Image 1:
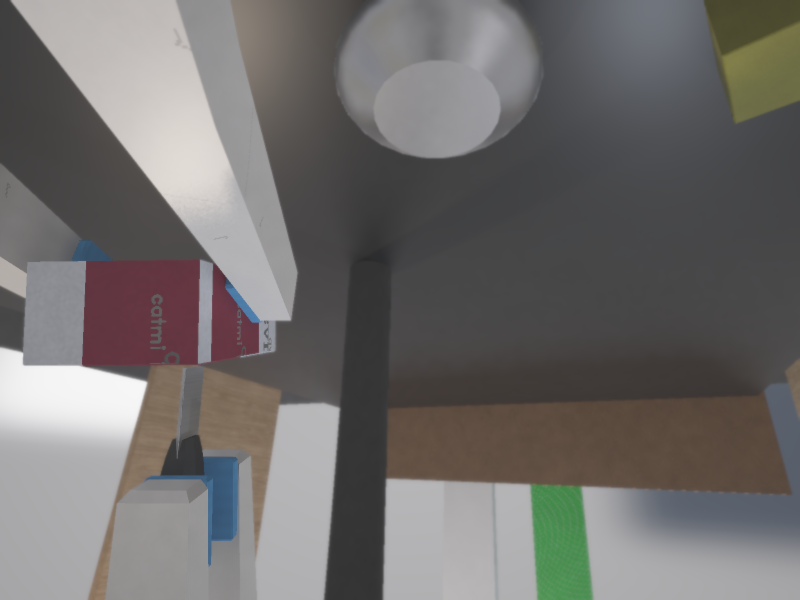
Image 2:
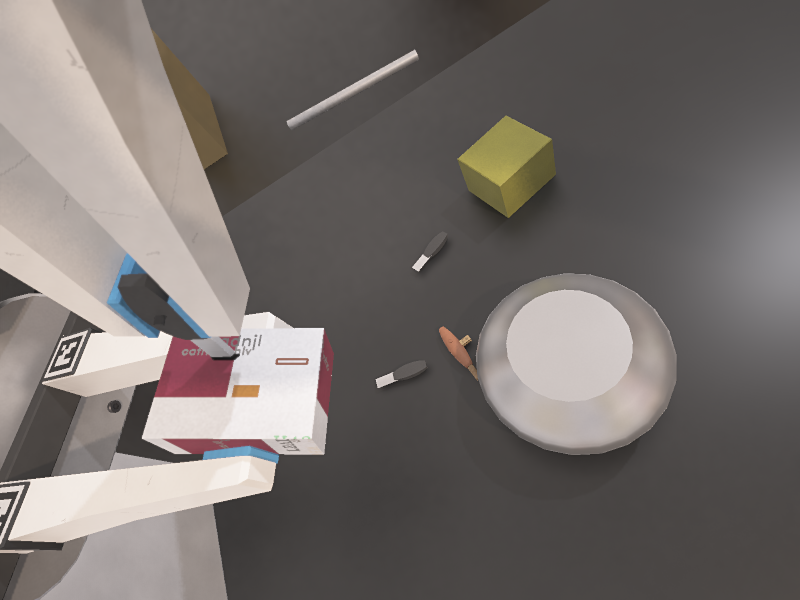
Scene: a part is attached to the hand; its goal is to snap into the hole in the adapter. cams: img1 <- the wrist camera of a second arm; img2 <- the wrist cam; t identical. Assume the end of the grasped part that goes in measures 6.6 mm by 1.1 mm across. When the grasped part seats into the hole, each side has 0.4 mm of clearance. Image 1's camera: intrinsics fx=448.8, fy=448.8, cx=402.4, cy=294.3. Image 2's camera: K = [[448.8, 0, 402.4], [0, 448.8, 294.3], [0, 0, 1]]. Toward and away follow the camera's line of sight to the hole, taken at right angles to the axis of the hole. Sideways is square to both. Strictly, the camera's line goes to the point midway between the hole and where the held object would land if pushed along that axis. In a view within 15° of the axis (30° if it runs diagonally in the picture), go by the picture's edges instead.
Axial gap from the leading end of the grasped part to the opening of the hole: 1.6 mm

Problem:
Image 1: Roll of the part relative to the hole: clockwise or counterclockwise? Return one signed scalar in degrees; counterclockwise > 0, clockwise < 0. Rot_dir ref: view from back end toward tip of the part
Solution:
+1
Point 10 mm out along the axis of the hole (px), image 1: (192, 414)
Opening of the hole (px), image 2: (224, 356)
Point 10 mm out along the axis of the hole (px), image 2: (208, 339)

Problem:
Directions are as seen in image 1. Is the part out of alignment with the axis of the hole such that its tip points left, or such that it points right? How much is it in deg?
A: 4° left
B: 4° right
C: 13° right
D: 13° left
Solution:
B

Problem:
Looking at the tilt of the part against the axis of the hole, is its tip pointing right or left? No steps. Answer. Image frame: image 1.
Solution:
Right
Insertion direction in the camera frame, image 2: [0.02, 0.52, 0.86]
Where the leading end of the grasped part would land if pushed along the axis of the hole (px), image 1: (193, 358)
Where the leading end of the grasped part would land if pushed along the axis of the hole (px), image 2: (224, 357)
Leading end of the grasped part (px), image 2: (222, 354)
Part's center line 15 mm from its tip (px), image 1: (184, 451)

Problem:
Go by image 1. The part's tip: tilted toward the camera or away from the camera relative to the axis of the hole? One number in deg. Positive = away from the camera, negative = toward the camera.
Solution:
+1
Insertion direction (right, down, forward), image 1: [-0.01, -1.00, 0.07]
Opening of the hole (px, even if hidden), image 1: (193, 358)
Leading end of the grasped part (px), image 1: (192, 367)
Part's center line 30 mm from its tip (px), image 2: (151, 295)
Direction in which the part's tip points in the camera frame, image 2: [0.07, 0.47, 0.88]
